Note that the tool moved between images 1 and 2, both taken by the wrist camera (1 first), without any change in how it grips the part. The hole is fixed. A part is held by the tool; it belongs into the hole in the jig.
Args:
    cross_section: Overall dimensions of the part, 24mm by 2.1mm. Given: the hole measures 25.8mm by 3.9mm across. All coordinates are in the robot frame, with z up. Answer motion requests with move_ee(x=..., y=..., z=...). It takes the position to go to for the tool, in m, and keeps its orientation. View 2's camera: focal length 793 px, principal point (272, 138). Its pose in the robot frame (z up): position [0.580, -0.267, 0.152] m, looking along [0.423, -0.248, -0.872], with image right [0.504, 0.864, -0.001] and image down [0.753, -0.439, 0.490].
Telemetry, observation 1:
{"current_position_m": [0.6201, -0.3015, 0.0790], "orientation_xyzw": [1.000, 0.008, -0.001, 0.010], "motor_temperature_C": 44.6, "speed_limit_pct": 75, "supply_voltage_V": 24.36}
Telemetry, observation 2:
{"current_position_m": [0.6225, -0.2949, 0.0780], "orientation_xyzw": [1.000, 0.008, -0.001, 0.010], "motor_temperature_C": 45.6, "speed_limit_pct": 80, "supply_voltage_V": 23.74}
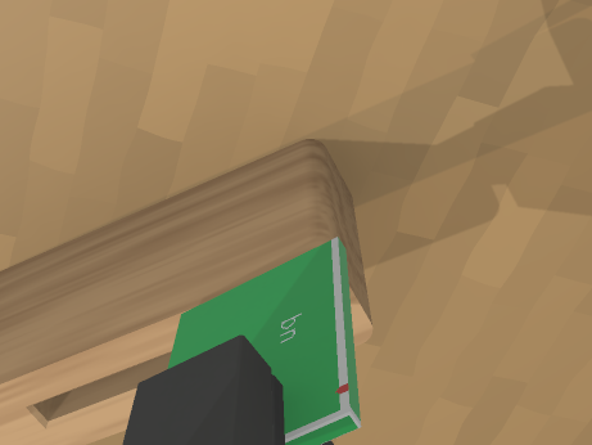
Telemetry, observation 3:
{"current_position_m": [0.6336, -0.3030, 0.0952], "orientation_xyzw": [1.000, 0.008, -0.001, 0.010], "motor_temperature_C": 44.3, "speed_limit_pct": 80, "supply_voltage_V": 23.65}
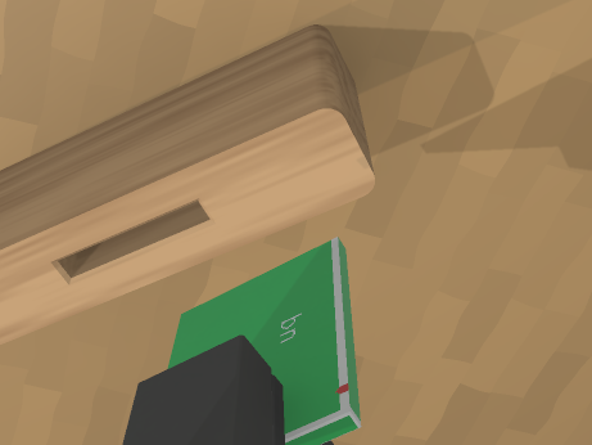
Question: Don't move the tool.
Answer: move_ee(x=0.6336, y=-0.3030, z=0.0952)
